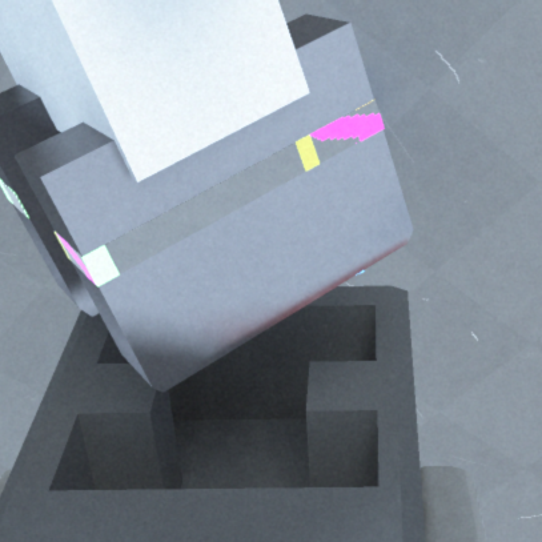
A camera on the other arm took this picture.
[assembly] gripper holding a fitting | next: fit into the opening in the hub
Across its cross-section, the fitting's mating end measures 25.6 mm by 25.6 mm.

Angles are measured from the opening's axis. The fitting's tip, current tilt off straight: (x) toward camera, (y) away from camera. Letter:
x
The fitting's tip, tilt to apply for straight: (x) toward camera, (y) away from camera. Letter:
y
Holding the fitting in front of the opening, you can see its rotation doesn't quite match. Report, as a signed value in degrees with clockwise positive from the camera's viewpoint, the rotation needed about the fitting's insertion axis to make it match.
+34 degrees
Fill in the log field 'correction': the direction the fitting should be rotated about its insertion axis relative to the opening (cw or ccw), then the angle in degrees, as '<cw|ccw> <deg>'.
cw 34
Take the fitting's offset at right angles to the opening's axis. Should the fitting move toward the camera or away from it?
away
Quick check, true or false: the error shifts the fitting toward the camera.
True
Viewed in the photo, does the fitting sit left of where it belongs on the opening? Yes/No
No
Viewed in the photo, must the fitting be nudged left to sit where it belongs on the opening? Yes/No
Yes
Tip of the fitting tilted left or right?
Right
